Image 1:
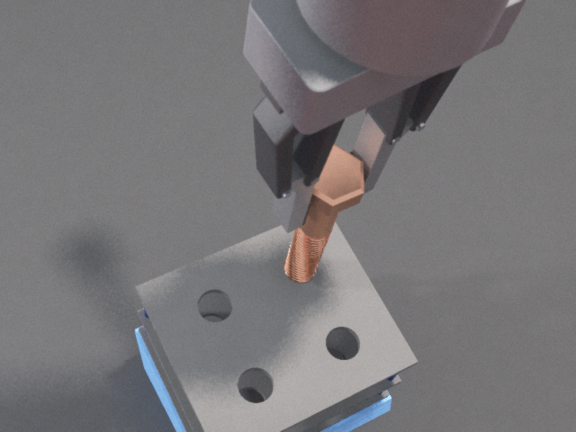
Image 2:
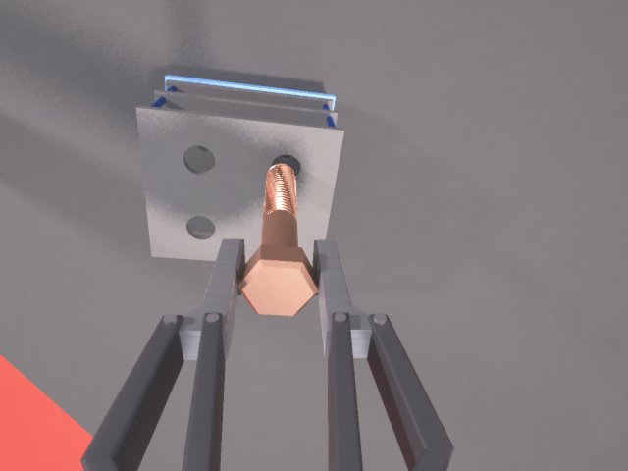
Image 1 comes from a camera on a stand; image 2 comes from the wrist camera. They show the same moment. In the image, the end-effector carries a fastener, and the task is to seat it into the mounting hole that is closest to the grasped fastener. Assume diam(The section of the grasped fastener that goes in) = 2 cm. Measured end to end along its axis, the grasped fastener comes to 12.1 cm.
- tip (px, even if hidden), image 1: (299, 268)
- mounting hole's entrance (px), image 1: (300, 267)
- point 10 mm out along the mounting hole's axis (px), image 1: (302, 261)
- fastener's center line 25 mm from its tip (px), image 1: (305, 252)
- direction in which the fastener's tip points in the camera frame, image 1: [-0.13, 0.45, 0.88]
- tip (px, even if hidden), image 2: (281, 176)
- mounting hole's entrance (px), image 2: (286, 168)
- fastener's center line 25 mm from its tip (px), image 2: (280, 192)
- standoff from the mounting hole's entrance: 7 mm
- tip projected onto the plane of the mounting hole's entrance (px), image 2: (281, 171)
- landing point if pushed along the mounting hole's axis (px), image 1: (298, 273)
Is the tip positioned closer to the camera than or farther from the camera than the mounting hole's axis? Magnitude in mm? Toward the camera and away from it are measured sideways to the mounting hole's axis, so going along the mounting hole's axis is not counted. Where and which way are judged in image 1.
4 mm closer
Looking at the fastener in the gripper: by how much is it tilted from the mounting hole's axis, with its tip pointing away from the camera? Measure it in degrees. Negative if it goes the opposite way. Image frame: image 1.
0
